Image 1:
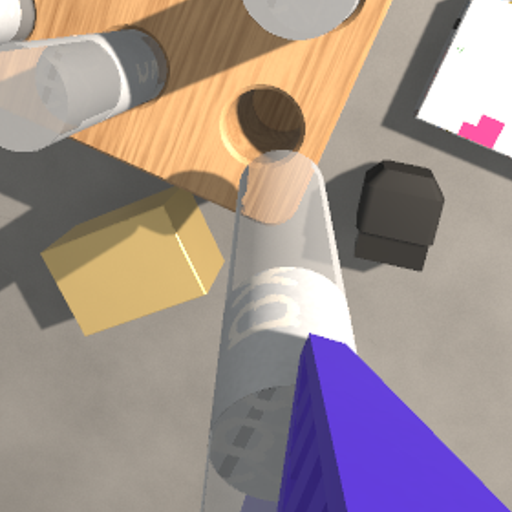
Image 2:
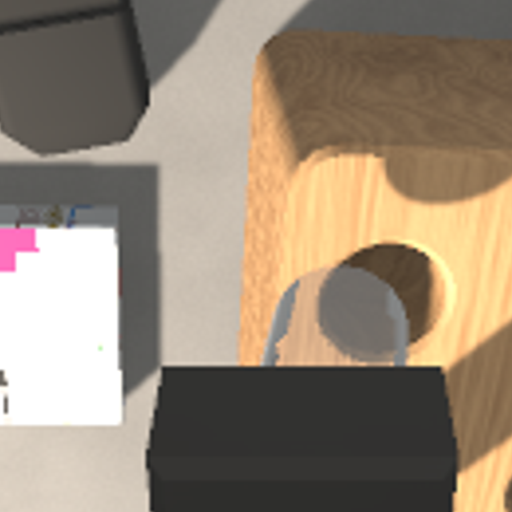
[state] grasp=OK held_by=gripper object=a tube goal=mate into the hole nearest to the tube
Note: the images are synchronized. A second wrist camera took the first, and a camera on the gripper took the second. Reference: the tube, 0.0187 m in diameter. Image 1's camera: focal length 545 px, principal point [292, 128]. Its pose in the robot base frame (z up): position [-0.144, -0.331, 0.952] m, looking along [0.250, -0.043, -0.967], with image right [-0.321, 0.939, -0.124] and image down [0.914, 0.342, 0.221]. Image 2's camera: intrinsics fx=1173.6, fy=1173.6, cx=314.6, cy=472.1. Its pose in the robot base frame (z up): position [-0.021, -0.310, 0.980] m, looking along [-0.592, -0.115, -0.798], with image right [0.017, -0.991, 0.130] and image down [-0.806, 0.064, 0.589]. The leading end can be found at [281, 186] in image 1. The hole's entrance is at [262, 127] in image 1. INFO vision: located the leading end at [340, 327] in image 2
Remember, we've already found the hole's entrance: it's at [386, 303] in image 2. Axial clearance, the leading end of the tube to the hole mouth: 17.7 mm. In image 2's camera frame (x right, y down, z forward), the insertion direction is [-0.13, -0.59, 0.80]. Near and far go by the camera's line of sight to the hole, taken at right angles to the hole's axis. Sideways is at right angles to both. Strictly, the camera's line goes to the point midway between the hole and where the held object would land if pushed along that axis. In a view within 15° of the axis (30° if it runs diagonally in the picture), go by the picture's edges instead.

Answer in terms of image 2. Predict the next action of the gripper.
Tilt the tube's back end 9° to the right and 9° further from the camera, pivoting on its leading end. Move the tube 7.5 mm to the right and 9.2 mm further from the camera. Then slide it straight in.
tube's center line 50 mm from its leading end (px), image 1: [287, 363]
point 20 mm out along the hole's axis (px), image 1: [245, 148]
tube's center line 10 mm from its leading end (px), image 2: [336, 357]
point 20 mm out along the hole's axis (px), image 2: [411, 370]
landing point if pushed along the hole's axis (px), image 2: [322, 269]
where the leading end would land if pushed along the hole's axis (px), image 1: [291, 163]
